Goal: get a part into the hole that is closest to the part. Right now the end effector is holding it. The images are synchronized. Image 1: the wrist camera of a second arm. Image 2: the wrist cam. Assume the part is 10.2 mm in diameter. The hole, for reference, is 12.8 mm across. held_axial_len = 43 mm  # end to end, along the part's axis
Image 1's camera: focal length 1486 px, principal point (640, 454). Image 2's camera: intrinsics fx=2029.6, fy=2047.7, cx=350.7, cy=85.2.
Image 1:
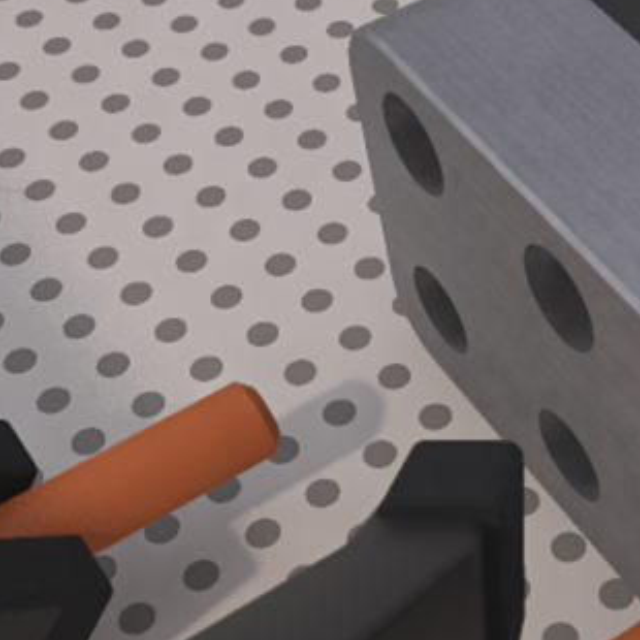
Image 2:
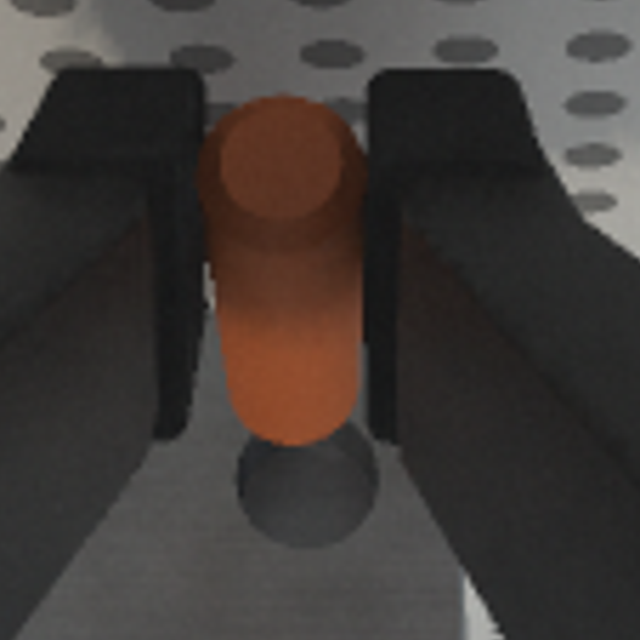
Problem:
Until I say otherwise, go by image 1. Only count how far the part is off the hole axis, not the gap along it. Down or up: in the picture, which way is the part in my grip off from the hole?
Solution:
down
